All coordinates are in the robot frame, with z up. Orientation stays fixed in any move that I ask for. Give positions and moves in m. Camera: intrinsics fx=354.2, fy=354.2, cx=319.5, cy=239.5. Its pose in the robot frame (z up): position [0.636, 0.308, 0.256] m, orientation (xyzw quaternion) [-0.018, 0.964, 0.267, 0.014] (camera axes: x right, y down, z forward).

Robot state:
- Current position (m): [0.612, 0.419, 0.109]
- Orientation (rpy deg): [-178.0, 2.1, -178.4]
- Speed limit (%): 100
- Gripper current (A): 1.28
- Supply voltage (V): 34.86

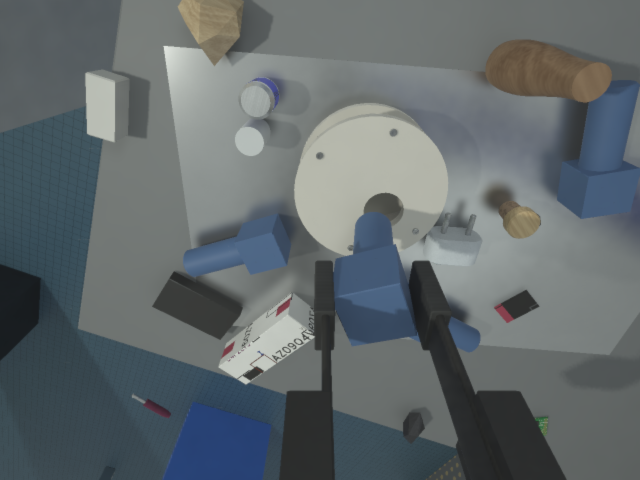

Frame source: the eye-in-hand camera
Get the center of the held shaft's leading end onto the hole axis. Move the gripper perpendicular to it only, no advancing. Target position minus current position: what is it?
[-0.007, -0.006, 0.000]
